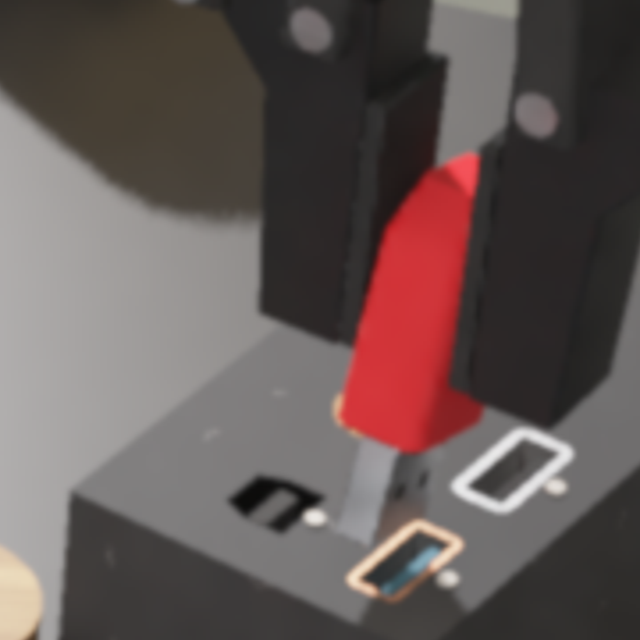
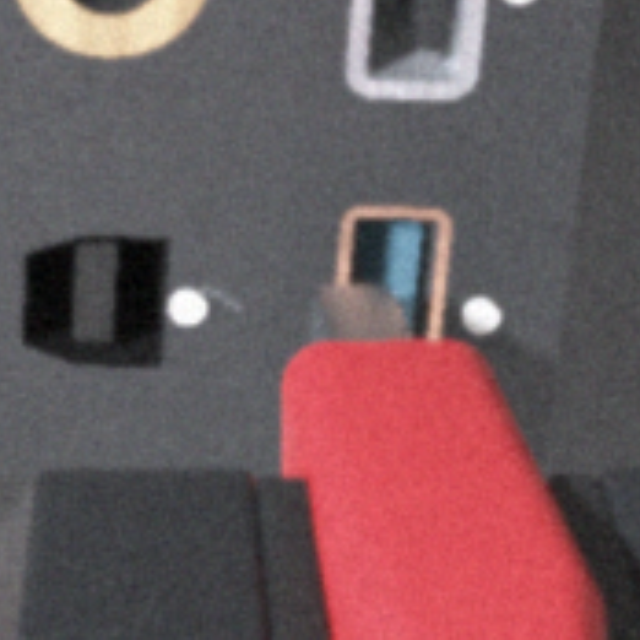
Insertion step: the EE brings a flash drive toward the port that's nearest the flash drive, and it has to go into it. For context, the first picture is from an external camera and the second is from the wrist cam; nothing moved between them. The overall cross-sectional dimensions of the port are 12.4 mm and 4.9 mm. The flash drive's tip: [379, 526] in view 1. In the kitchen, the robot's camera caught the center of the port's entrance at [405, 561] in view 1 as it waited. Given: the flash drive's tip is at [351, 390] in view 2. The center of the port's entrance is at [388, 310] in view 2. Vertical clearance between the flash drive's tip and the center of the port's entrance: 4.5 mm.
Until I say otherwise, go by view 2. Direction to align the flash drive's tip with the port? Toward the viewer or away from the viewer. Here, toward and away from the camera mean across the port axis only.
toward

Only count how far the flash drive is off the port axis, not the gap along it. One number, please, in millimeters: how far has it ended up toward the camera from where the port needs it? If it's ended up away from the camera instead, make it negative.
-1.2 mm

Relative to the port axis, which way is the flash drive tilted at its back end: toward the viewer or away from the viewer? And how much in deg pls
toward, 15 degrees

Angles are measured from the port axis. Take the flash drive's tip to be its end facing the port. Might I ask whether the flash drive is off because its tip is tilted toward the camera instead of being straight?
No

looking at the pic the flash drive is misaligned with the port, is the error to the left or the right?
to the left

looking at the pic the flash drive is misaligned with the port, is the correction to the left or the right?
to the right

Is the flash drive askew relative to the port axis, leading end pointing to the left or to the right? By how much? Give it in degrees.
left, 4 degrees

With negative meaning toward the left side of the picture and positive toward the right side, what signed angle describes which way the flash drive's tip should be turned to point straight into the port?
+4°
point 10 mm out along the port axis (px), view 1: [415, 485]
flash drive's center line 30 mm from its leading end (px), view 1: [452, 263]
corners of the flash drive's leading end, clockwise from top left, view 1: [333, 532], [388, 504], [424, 520], [371, 549]
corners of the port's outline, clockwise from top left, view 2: [353, 215], [441, 218], [421, 402], [336, 400]
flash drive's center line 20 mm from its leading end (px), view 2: [413, 583]
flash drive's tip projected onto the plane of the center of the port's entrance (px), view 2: [341, 336]
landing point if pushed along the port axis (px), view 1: [375, 561]
